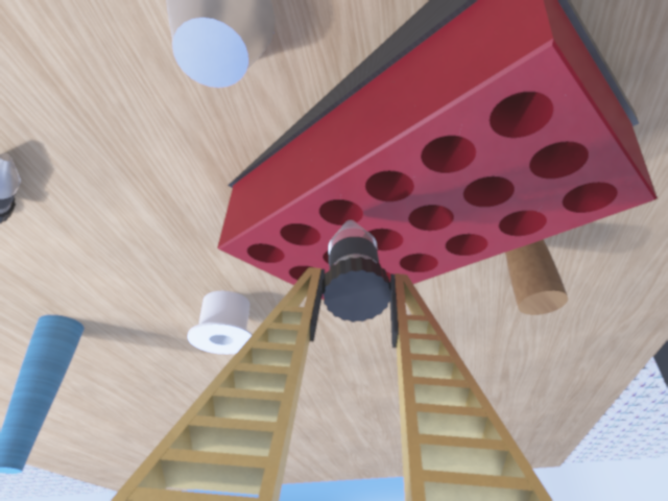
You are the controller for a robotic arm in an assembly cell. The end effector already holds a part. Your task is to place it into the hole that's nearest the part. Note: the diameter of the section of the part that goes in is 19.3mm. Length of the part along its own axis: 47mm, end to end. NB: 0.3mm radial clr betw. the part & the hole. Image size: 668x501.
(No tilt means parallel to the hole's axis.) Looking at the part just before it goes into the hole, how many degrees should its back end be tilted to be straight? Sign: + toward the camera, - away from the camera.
-23°
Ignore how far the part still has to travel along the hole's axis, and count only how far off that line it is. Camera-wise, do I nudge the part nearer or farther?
farther
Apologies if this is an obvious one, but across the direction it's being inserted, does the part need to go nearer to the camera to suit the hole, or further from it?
further
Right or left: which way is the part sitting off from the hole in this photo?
right
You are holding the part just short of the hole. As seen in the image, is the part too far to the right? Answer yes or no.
Yes
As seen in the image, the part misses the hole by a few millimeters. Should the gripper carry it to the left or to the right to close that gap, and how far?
To the left, 4.6 mm
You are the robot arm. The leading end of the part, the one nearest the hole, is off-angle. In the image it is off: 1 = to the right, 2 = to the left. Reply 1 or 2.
2
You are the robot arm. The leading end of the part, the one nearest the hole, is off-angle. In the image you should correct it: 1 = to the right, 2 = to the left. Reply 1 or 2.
1
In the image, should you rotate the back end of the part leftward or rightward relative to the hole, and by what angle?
Leftward, 5°
